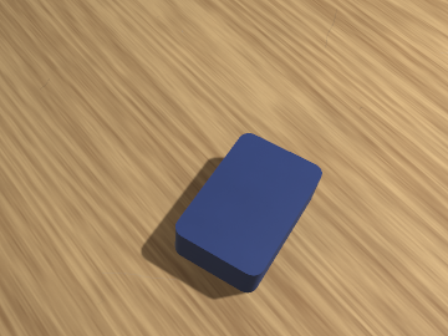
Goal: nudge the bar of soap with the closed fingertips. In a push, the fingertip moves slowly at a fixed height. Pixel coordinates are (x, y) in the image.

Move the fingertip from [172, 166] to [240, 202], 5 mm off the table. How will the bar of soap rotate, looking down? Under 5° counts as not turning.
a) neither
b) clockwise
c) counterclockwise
b
